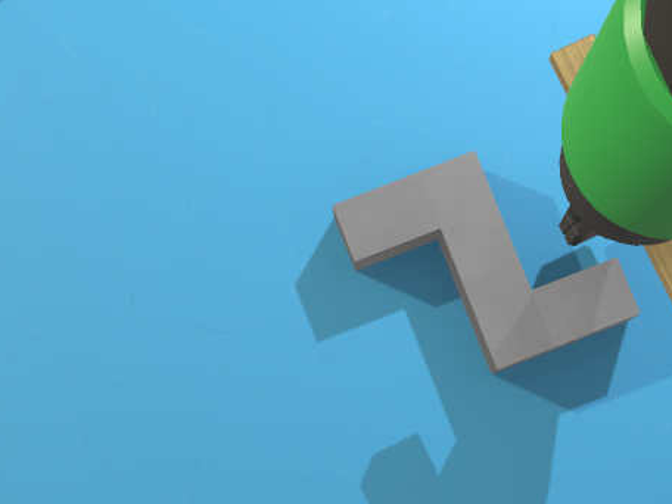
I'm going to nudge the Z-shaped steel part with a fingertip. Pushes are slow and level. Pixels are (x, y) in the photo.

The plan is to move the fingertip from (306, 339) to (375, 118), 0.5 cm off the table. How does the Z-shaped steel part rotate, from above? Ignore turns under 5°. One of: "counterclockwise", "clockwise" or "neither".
clockwise

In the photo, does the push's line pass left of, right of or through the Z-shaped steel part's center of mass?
Left of it

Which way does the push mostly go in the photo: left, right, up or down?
up
